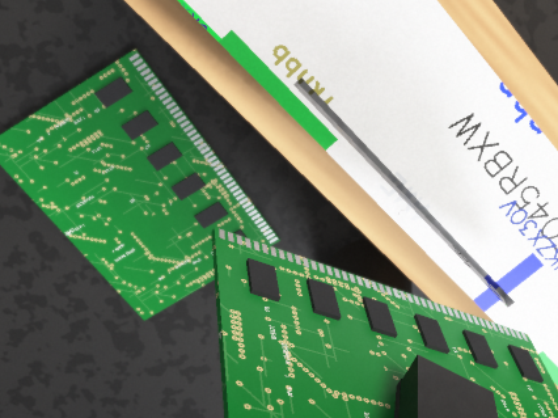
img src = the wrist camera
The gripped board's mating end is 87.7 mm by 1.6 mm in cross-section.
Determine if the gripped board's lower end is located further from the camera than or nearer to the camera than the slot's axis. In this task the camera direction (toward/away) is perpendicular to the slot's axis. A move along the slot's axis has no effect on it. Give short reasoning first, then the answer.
Leading end at (385, 288), slot at (414, 203)
Gap along the axis ≈ 27.7 mm
Pushed straight in, it lands at (374, 237)
Its miss has a component of 22.3 px further from the camera
Scale that way ≈ 3.36 px/mm
Offset = 22.3 / 3.36 = 6.6 mm
=> Further
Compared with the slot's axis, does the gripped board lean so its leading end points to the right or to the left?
Left
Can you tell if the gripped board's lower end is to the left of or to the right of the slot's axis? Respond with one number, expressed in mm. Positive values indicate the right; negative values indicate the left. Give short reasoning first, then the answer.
Leading end at (385, 288), slot at (414, 203)
Gap along the axis ≈ 27.7 mm
Pushed straight in, it lands at (374, 237)
Its miss has a component of 47.6 px to the left
Scale that way ≈ 3.72 px/mm
Offset = 47.6 / 3.72 = 12.8 mm
=> -12.8
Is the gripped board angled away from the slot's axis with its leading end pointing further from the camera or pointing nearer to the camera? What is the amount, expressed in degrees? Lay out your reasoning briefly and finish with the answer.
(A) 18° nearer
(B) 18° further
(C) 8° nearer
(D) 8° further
If it were straight, the gripped board would be seen about 30° from end-on
It's seen about 38° from end-on
Its rear end leans 38 - 30 = 8° further from the camera, so its leading end points nearer to the camera
=> C
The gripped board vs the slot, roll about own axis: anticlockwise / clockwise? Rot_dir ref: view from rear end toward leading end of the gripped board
Anticlockwise
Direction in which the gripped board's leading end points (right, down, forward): [-0.25, -0.57, 0.78]
